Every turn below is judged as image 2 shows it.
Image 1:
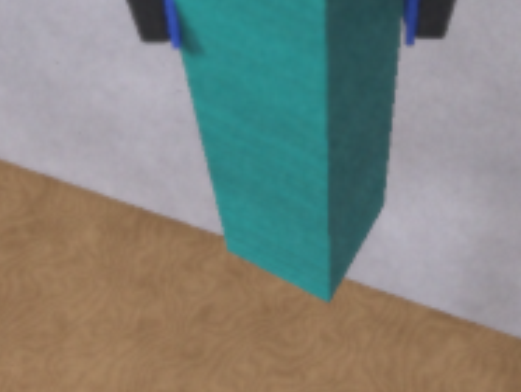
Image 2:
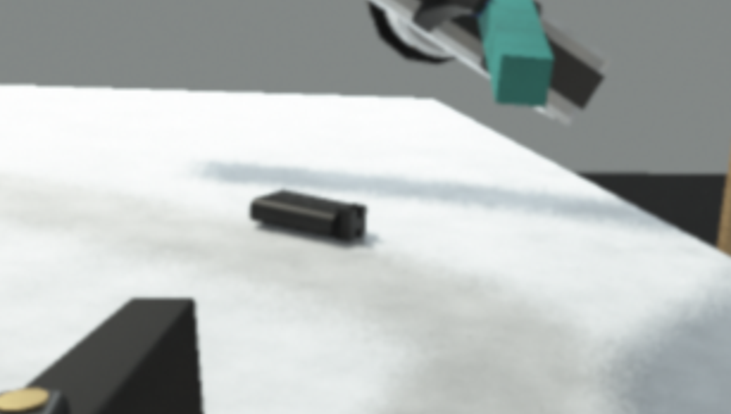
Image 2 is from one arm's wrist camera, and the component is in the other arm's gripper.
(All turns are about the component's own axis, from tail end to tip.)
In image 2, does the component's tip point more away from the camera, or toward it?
Toward

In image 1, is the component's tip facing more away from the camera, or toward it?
Away

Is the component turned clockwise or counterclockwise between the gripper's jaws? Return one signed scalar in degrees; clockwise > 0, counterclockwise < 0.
-29

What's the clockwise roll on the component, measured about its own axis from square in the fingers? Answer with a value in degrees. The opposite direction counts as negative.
-29
